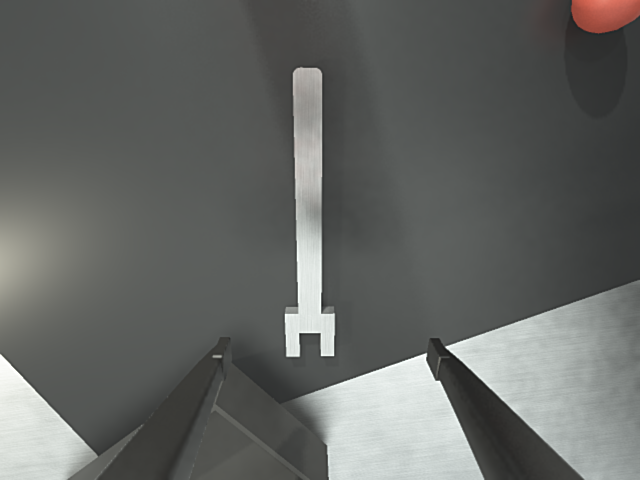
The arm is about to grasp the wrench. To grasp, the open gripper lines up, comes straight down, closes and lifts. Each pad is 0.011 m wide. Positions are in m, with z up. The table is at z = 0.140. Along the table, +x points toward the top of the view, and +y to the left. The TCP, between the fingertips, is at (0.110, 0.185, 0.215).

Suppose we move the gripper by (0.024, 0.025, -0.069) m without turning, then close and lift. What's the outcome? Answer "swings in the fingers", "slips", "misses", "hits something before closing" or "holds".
holds

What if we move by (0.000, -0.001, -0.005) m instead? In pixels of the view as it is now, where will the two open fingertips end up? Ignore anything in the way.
(235, 341) and (425, 342)

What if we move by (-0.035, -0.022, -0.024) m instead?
(282, 369) and (443, 369)
